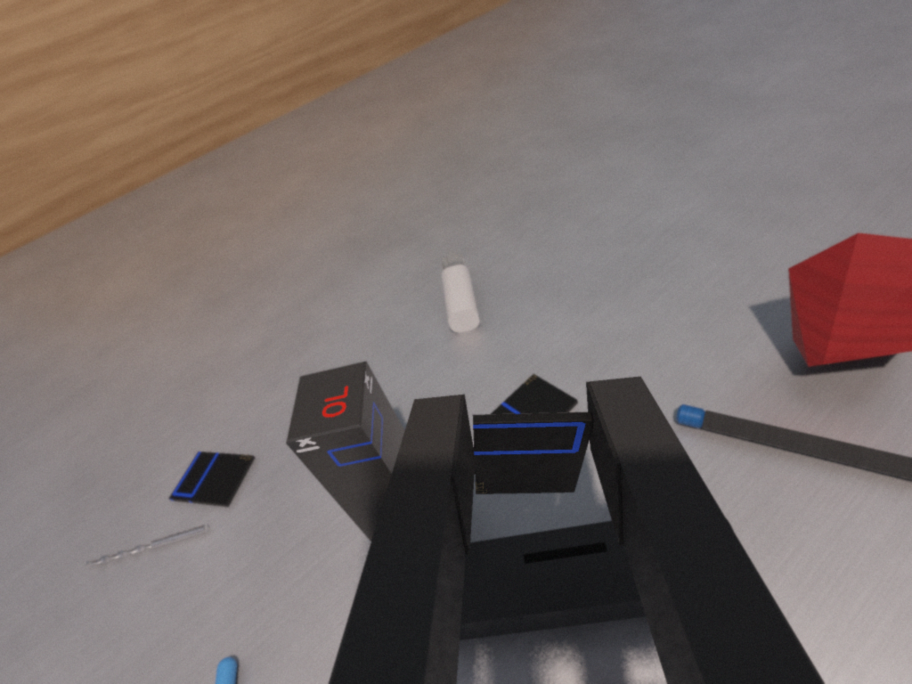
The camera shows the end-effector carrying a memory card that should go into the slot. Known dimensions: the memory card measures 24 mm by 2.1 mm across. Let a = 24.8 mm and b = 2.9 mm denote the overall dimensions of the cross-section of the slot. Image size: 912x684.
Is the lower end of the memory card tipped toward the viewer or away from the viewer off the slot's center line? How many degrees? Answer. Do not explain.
5° away
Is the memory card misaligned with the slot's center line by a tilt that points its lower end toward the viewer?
No
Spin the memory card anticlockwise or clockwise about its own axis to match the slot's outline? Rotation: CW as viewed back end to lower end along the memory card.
Anticlockwise
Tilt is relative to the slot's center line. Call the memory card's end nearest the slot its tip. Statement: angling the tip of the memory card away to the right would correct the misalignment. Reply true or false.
true
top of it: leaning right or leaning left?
right
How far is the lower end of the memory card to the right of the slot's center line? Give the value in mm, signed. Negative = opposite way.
-6.0
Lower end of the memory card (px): (524, 489)
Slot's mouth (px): (564, 553)
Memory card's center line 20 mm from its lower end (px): (529, 448)
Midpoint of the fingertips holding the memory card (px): (528, 421)
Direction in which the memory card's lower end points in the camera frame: [0.05, 0.67, 0.74]
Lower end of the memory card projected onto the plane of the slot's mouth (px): (544, 555)
